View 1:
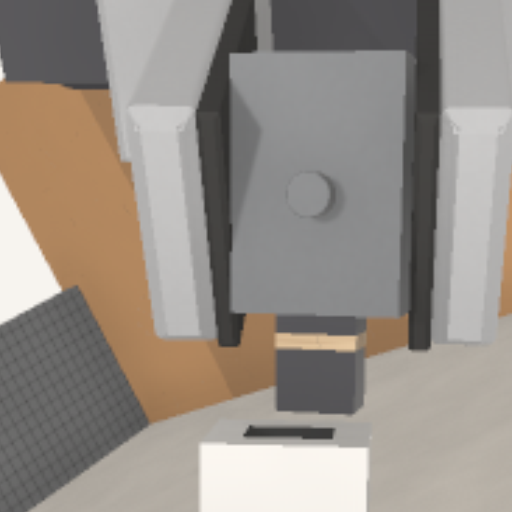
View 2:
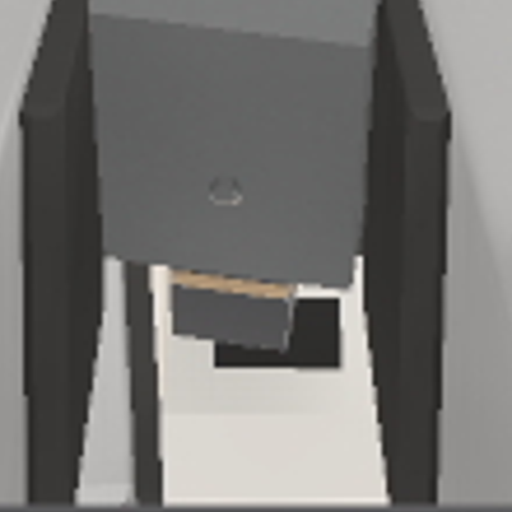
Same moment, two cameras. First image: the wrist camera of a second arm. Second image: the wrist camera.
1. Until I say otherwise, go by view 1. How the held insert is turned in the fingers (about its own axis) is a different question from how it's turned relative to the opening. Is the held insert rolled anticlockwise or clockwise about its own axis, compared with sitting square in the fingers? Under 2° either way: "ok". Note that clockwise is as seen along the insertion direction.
Clockwise
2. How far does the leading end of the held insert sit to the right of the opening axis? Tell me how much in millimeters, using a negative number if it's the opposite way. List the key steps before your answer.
Tip at [320, 409], opening at [289, 432]
Gap along the axis ≈ 2.2 mm
Pushed straight in, it lands at [319, 432]
Its miss has a component of 30.1 px to the right
Scale that way ≈ 10.9 px/mm
Offset = 30.1 / 10.9 = 2.8 mm
So: +2.8
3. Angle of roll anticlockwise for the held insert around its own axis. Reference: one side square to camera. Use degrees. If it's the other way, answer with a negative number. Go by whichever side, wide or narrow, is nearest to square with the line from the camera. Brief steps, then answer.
Across its tip, its midline runs from [281, 407] to [359, 411]
Square to the camera, that would run from [280, 408] to [360, 409]
So it's rolled about 13° clockwise
So: -13
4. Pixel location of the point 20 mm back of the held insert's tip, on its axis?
[323, 181]
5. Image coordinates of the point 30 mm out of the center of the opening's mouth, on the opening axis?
[291, 85]
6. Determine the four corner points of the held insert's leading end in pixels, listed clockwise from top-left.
[274, 411], [287, 403], [364, 407], [354, 415]
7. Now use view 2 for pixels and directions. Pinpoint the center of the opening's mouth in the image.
[277, 332]
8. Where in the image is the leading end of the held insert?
[235, 314]
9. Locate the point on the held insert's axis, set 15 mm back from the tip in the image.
[235, 164]
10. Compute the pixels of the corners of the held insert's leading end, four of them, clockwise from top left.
[185, 276], [297, 291], [286, 353], [171, 336]
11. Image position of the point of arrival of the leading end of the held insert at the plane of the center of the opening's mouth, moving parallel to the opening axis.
[235, 334]
